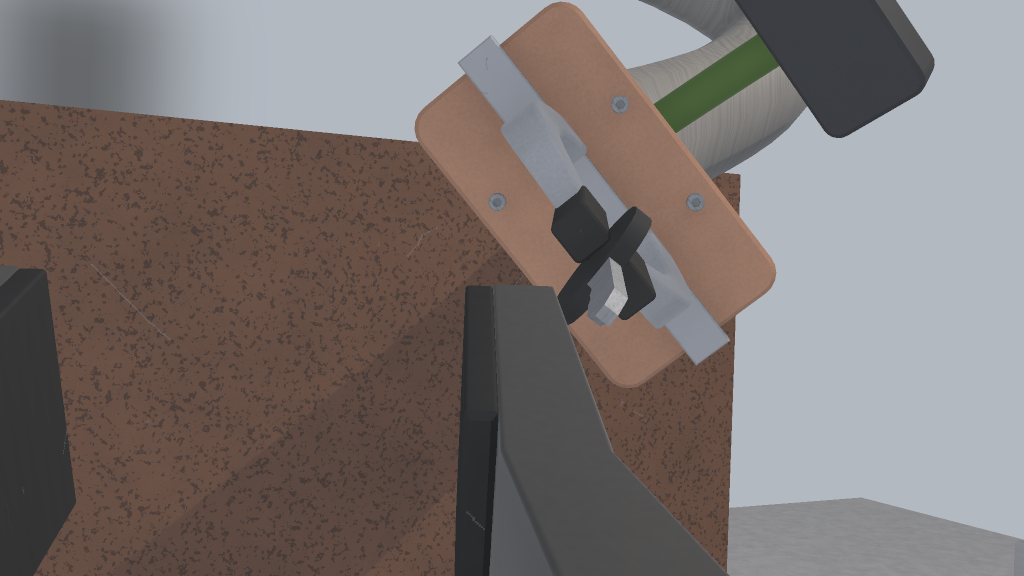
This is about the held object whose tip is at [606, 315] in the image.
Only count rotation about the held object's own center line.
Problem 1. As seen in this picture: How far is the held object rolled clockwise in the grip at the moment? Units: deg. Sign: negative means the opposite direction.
-13

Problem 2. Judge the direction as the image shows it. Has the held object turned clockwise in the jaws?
No

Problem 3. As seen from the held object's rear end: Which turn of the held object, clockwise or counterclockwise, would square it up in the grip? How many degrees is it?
Counterclockwise, 13 deg
